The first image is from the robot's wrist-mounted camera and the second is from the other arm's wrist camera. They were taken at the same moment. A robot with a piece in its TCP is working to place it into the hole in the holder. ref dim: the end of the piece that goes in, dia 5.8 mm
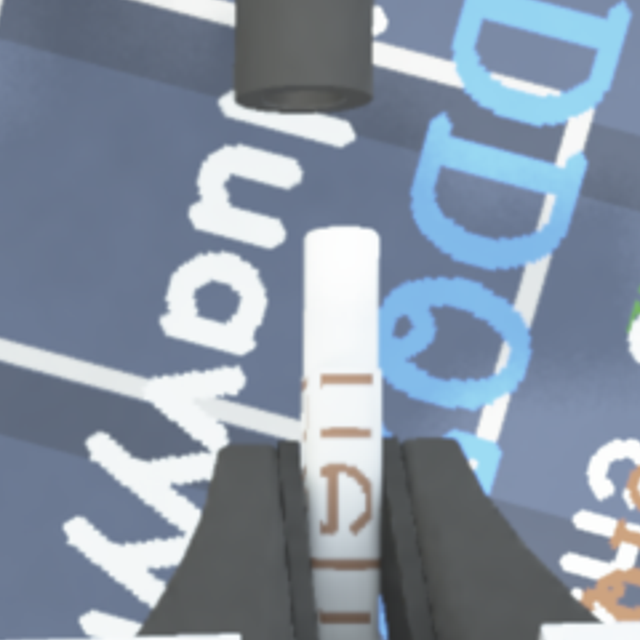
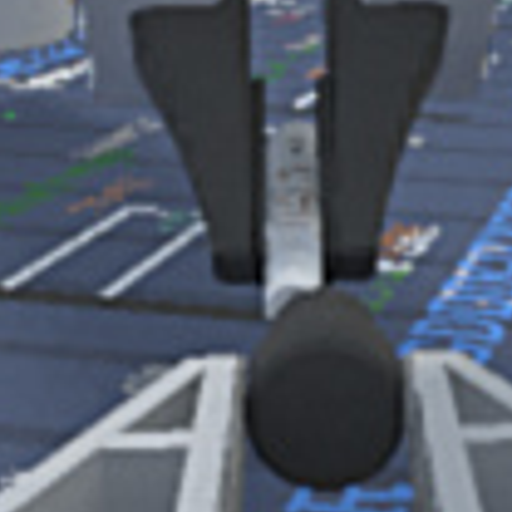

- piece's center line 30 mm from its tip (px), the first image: x=339, y=610
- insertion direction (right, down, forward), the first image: [0.00, -0.99, -0.11]
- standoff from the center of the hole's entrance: 10.5 mm
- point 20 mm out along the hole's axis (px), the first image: x=300, y=355
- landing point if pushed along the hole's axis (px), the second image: x=291, y=337

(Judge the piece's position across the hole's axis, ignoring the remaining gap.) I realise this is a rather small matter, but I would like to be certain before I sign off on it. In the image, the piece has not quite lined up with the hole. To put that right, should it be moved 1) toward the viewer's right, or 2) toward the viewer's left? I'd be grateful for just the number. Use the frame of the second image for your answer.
1

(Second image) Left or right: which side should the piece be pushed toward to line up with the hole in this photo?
right
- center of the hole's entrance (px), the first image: x=303, y=100

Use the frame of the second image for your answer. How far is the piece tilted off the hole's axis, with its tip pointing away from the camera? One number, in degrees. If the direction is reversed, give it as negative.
5

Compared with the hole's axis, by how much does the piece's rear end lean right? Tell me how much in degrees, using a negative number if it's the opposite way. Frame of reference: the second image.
0

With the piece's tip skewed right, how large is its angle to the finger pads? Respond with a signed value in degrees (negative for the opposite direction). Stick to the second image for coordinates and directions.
-2
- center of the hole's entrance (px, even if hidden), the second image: x=323, y=339
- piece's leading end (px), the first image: x=341, y=234

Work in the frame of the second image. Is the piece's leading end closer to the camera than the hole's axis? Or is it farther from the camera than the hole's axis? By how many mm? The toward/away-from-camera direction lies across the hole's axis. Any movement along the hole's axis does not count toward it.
closer, 0.2 mm
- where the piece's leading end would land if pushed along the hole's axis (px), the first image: x=343, y=99
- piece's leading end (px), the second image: x=292, y=309
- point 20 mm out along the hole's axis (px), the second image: x=322, y=287
